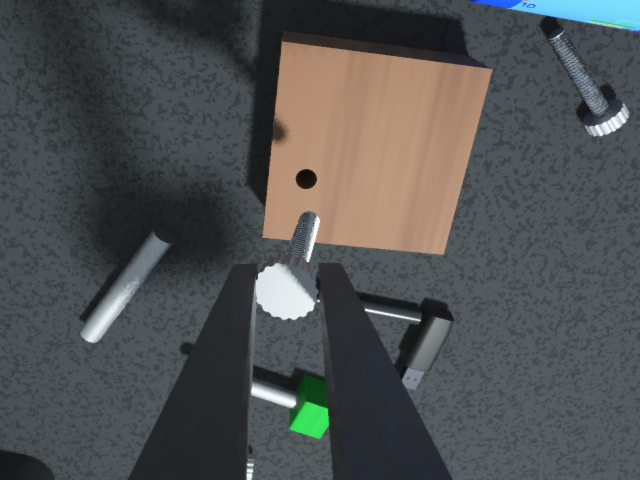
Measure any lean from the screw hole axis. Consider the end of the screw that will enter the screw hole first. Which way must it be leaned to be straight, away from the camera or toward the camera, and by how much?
Toward the camera, 2°
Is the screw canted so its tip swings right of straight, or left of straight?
Right
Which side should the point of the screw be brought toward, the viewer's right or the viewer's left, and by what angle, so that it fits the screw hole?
The viewer's left, 10°
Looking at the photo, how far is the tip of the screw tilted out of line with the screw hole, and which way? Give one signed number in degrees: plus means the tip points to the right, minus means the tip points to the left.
10°
